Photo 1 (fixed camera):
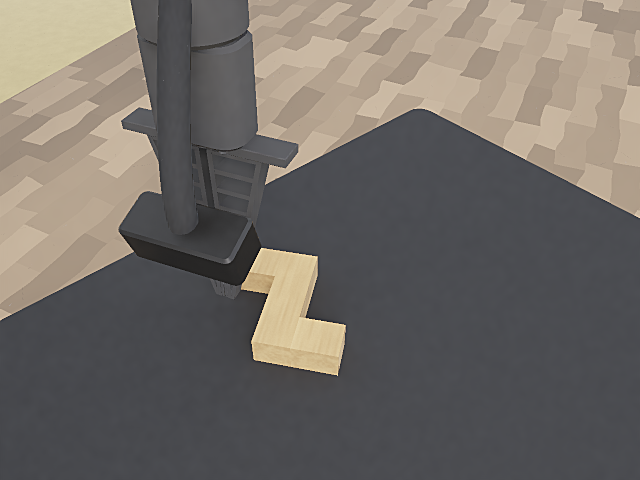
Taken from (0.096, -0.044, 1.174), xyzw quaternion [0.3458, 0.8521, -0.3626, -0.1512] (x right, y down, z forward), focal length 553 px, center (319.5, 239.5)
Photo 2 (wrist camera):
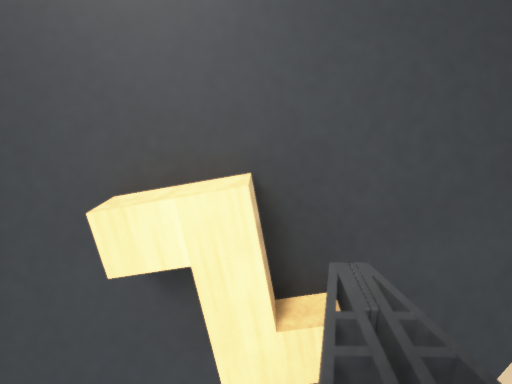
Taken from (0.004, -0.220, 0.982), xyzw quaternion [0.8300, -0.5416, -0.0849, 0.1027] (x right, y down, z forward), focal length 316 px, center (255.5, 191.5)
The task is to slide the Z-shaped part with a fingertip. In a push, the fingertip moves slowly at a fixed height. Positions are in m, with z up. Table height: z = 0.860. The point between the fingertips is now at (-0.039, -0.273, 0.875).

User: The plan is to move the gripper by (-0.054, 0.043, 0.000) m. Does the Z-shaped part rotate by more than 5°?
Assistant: Yes.
